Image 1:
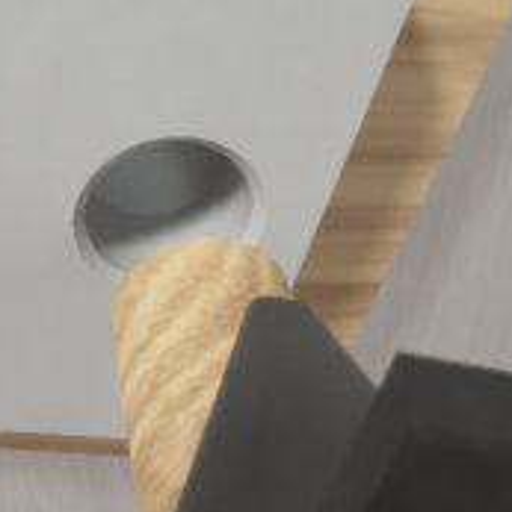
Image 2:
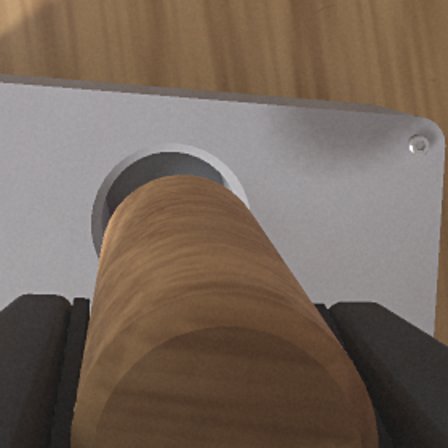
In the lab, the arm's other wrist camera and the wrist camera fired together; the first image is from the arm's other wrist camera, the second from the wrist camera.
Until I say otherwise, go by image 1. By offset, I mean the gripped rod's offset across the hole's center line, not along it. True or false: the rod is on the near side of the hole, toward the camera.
False
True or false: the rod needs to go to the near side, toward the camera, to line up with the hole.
True
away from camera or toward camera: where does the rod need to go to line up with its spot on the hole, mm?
toward camera, 1 mm
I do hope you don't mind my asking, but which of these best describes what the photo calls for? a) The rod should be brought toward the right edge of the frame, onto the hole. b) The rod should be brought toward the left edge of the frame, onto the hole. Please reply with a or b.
b
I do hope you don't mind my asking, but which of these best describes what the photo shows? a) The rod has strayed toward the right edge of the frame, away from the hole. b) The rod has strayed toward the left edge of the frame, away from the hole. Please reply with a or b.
a
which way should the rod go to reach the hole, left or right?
left
